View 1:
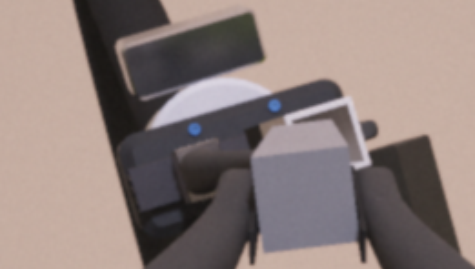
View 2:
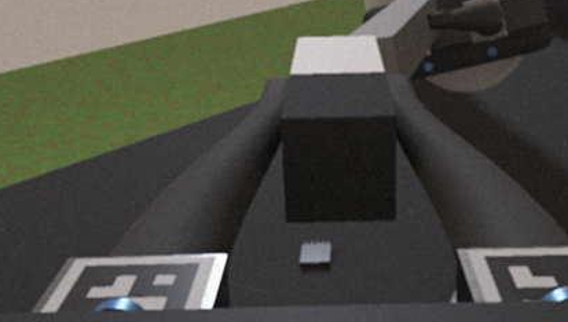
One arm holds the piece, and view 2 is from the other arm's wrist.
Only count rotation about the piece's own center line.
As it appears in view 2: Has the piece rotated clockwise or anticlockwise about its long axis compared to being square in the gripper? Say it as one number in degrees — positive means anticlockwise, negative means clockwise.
-6
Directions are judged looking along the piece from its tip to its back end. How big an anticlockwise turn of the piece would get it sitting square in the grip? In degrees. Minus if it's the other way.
6
